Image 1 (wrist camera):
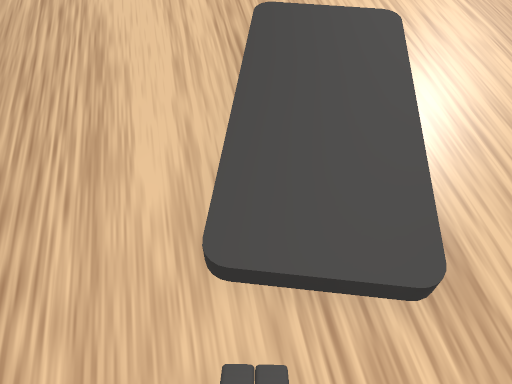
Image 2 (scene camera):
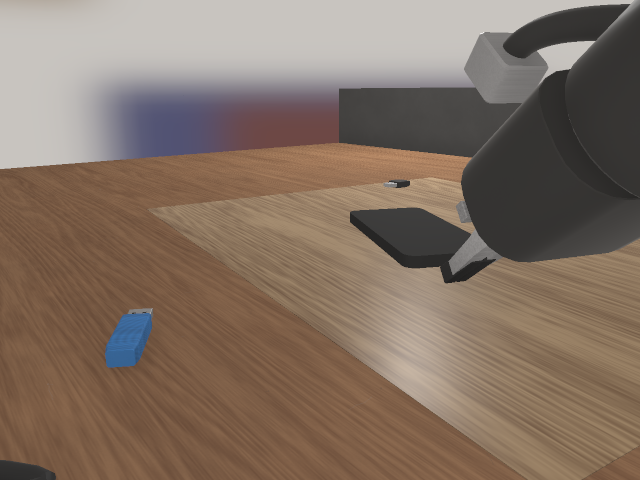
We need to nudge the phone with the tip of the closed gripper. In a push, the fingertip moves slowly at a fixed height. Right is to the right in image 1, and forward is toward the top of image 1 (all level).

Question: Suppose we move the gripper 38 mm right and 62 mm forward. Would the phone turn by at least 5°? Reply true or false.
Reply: true

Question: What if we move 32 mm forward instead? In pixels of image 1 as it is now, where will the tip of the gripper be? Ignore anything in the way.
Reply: (254, 270)

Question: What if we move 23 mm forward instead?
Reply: (254, 298)

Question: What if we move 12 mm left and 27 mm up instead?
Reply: (194, 350)
